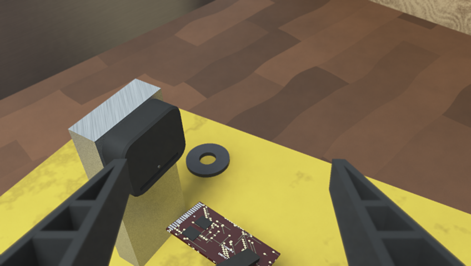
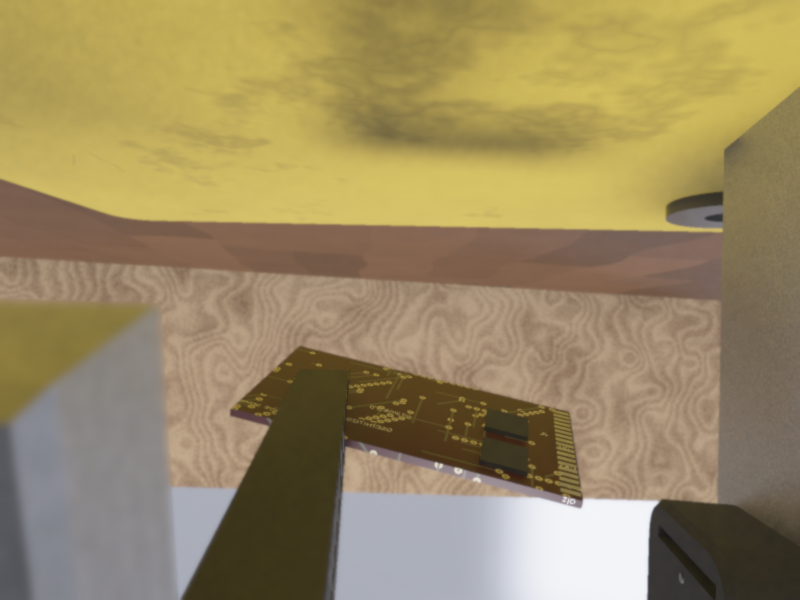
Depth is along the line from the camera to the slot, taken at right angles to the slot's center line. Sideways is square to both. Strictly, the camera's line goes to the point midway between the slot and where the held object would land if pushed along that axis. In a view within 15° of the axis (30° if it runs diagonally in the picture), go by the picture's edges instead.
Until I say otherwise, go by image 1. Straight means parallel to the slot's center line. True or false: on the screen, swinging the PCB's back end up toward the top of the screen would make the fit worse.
False
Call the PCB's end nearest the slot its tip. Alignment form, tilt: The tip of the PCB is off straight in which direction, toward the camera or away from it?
The tip is off straight by 8° toward the camera.
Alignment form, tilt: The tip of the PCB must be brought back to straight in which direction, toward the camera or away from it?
The tip must be brought back 8° away from the camera.
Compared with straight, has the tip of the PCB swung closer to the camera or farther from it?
closer
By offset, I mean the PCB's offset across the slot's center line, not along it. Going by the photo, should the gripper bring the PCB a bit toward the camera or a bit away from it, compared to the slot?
A bit toward the camera, 13 mm.
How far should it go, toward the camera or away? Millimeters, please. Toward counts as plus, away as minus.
+13 mm
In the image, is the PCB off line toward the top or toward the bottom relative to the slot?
Toward the bottom
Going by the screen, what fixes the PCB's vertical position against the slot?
Bring it higher
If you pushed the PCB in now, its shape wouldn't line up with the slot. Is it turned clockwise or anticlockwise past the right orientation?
It's turned clockwise past it.
